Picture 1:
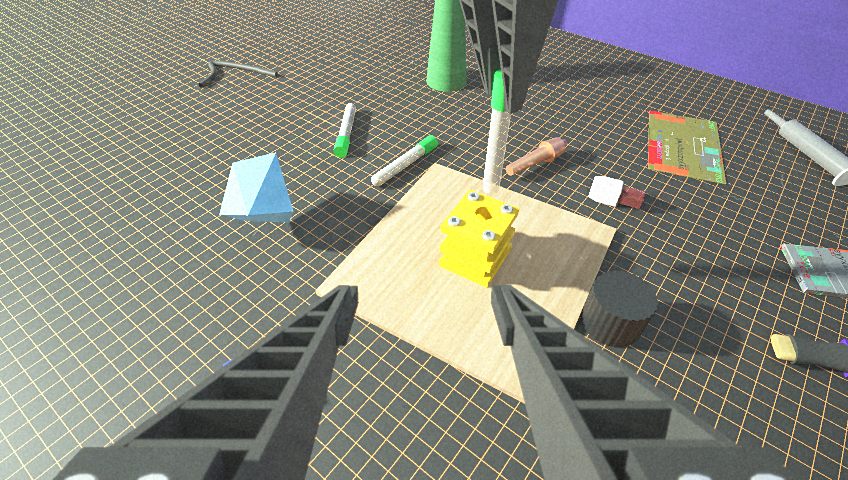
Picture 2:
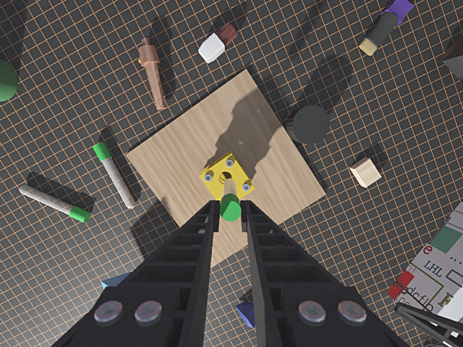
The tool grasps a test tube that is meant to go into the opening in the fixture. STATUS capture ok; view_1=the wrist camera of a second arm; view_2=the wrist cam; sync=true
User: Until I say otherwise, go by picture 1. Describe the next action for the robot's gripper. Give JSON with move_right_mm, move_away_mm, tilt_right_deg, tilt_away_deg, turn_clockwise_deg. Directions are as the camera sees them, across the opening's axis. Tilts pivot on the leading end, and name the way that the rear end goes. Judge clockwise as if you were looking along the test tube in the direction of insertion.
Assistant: {"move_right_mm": -1.4, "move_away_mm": 3.1, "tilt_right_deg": 0, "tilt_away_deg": 0, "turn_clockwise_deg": 0}
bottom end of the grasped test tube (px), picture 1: (490, 192)
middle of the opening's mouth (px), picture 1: (484, 213)
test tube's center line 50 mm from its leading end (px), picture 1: (502, 109)
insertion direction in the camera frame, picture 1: [-0.01, 0.69, 0.72]
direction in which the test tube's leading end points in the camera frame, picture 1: [-0.01, 0.69, 0.72]
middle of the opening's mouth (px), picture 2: (225, 178)
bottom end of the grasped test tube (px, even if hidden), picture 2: (229, 183)
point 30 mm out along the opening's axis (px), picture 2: (224, 186)
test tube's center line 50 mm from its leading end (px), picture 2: (230, 201)
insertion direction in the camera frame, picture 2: [-0.01, -0.17, 0.99]
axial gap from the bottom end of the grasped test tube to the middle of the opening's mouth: 18 mm
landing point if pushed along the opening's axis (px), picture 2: (229, 179)
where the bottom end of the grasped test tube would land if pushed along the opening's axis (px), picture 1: (486, 217)
